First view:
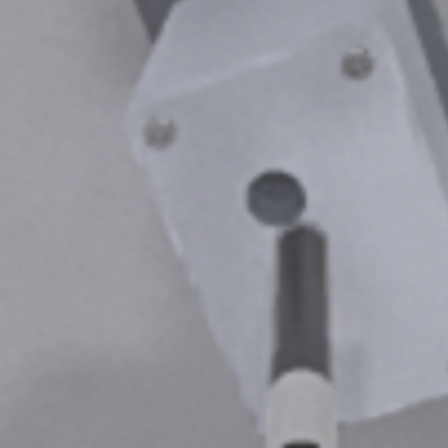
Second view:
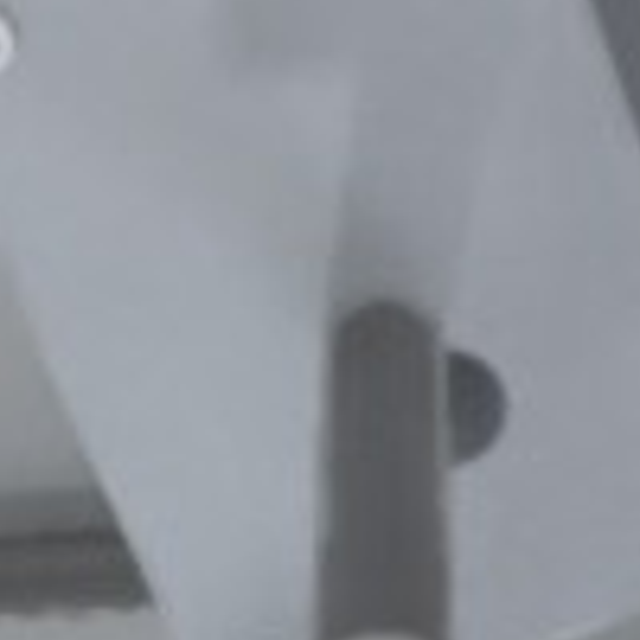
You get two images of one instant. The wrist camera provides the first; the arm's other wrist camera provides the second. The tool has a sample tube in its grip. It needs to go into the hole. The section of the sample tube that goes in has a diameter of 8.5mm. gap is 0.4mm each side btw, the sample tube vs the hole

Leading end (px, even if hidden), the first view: (301, 244)
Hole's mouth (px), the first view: (275, 199)
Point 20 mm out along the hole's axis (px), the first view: (267, 252)
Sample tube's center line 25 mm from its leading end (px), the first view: (301, 315)
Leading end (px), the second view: (384, 339)
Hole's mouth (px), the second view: (440, 409)
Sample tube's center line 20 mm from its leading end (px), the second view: (384, 470)
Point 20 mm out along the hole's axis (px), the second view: (459, 542)
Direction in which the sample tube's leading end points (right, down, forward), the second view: [0.00, -0.49, 0.87]
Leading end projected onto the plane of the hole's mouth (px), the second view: (382, 326)
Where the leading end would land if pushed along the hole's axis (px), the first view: (302, 238)
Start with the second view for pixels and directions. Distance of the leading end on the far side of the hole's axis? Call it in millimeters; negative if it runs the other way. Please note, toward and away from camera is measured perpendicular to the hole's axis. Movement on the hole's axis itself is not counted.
-7
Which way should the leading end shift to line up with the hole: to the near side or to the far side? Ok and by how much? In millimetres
7 mm to the far side
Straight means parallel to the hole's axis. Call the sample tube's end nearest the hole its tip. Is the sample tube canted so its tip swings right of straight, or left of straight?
Right
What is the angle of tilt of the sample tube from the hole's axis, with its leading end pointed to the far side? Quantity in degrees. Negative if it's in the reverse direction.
0
